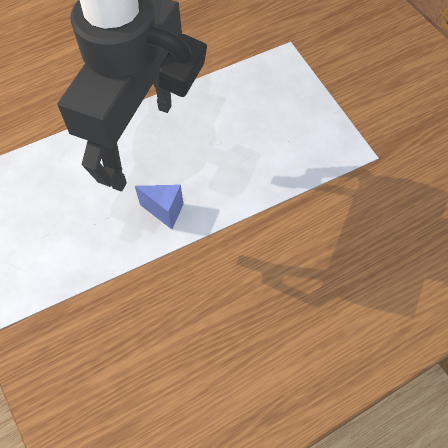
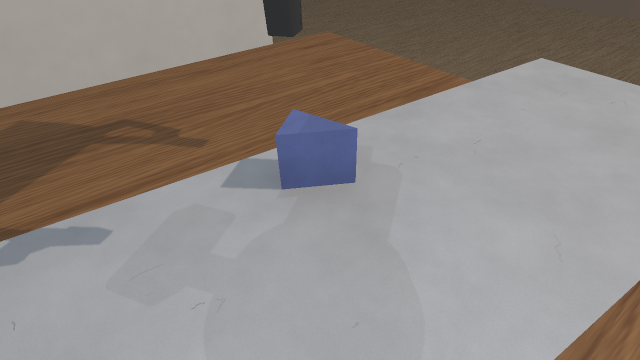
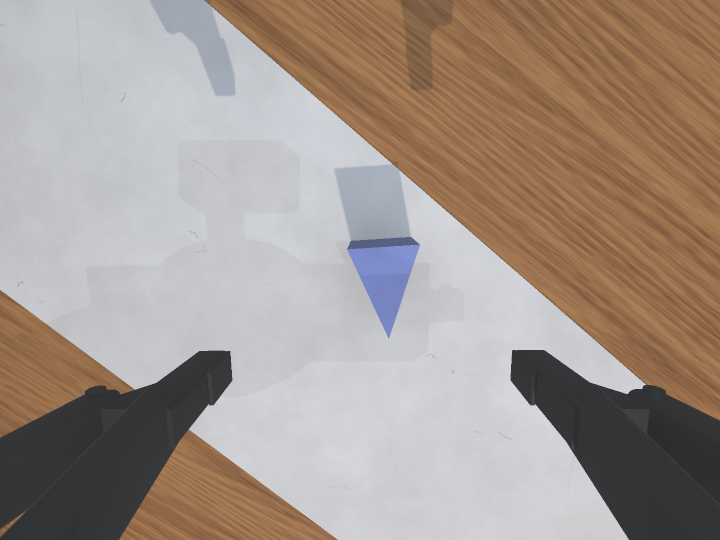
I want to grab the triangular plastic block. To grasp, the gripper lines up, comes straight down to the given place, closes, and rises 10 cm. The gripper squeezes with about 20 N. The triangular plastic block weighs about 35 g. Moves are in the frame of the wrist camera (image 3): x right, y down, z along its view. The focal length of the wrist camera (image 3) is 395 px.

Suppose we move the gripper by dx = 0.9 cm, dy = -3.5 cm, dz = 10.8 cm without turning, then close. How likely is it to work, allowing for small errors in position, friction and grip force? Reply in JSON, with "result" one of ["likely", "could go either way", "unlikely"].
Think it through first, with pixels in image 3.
Open fingertips: (304, 265) and (457, 264)
Their height above the table: 0.5 cm
Way in: clear.
The fingers overlap it by 3.9 cm from their tips.
Width at the pads: 2.8 cm
Once gripped, the pads press on it about 20° from head-on.
Weight: about 35 g
Center of mass: (383, 271), 0.1 cm horizontally from the middle of where it's gripped
The pads can hold that.
Answer: {"result": "likely"}
